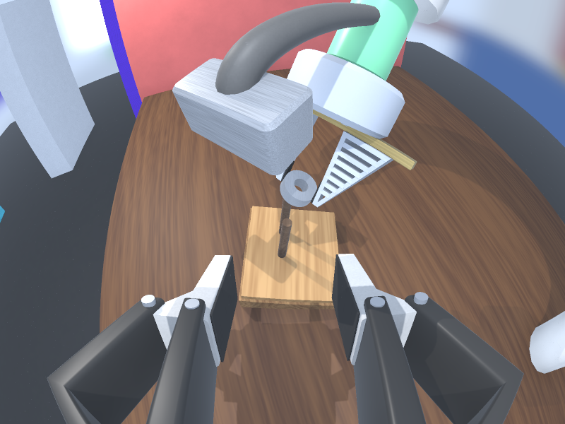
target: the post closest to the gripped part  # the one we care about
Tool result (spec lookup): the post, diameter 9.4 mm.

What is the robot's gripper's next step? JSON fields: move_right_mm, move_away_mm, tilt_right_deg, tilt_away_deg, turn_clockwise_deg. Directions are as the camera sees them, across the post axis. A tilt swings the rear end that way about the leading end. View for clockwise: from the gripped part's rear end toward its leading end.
{"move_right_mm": -3.0, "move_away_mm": 1.5, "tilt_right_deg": -17, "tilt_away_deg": 8, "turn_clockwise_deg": 0}
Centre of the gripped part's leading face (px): [296, 191]
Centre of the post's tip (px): [287, 222]
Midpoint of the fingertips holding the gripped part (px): [297, 191]
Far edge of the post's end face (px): [287, 218]
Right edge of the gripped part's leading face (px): [311, 197]
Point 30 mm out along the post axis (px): [290, 201]
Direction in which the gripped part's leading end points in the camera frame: [-0.35, 0.43, 0.83]
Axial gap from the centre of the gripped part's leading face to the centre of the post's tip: 44.2 mm
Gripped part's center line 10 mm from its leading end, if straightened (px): [297, 182]
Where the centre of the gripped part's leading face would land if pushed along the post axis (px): [290, 224]
